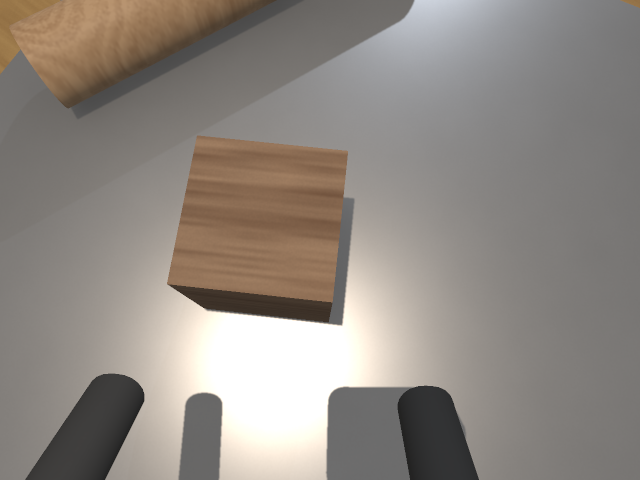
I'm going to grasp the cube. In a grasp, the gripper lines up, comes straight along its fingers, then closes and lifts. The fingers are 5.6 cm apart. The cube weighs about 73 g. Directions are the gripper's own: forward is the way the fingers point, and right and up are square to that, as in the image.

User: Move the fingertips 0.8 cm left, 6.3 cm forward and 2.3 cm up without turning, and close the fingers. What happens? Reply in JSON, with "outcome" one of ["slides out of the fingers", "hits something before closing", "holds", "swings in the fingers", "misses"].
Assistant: {"outcome": "holds"}

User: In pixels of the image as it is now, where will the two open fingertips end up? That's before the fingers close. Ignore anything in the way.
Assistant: [181, 200] and [353, 207]
